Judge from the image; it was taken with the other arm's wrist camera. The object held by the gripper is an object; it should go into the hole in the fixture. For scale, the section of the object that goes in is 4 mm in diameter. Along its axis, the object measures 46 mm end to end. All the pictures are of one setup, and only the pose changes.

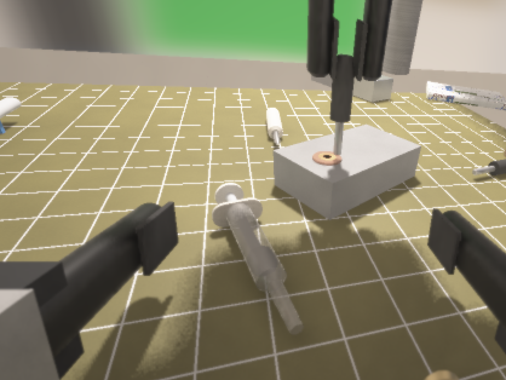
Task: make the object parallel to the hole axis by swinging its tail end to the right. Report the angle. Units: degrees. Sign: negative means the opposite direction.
0
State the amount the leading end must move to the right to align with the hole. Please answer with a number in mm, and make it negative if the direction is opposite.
-4.9
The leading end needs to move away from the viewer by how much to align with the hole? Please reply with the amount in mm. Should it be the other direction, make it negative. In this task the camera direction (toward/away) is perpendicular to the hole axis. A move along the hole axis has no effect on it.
1.8

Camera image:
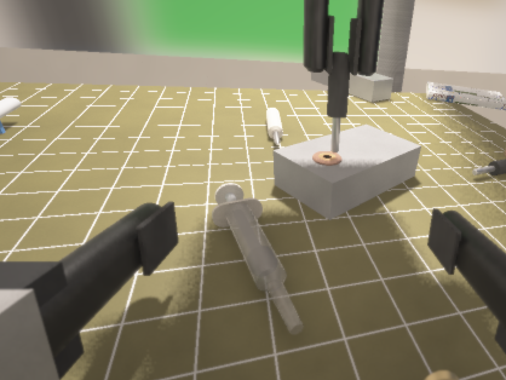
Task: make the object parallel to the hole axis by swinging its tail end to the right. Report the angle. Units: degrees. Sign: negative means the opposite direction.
1
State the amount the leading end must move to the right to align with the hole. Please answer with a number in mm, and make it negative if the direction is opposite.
-3.5
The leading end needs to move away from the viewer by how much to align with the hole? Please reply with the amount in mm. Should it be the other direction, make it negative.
0.3

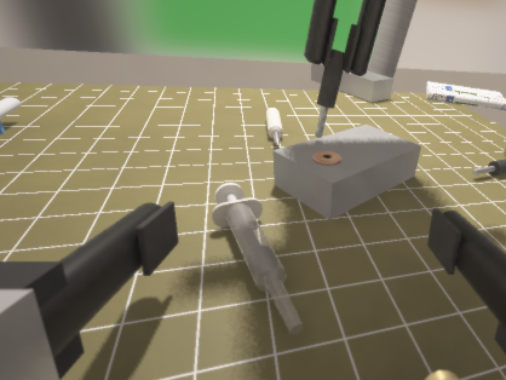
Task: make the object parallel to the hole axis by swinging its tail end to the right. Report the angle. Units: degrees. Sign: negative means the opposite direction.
-10
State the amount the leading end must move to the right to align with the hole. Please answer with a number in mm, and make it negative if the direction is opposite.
5.3
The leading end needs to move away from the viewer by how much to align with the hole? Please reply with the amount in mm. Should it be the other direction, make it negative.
-23.2

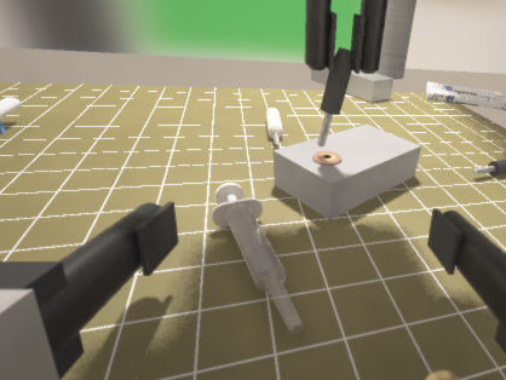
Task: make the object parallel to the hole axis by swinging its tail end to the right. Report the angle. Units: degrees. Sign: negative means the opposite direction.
-11
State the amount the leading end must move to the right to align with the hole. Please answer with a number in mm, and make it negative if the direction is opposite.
3.6
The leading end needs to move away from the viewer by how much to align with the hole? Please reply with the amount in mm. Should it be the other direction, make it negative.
-1.5
